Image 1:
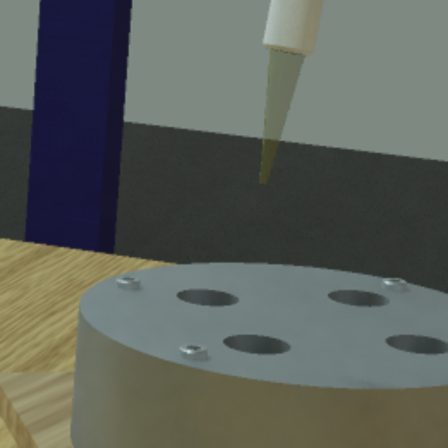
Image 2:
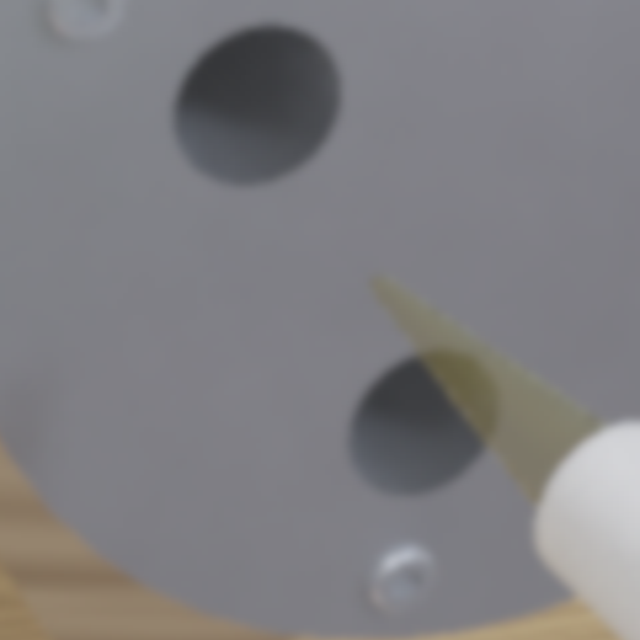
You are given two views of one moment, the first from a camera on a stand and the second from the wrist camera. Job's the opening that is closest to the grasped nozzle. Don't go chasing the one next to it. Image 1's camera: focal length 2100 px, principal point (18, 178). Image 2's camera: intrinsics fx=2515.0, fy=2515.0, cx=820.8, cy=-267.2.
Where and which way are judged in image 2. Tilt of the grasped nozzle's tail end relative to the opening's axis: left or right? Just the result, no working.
right

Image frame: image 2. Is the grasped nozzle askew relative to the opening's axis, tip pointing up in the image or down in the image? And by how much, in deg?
up, 5.3°

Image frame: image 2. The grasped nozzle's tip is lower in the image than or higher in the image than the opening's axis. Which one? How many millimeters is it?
higher, 1.8 mm

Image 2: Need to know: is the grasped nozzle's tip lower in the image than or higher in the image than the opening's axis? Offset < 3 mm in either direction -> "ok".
ok
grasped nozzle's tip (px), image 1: (263, 183)
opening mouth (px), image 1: (257, 344)
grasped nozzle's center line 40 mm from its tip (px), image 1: (294, 14)
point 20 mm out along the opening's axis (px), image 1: (264, 263)
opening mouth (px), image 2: (258, 105)
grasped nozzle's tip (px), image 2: (377, 282)
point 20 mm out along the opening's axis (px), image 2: (329, 194)
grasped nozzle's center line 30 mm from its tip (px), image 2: (590, 483)
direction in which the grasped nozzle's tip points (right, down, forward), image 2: [-0.63, -0.32, 0.71]
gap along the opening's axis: 39.5 mm
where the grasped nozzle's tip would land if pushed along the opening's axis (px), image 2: (230, 94)
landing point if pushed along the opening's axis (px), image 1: (248, 346)

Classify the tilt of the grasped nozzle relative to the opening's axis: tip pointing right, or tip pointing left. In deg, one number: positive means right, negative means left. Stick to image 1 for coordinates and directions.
-5.5
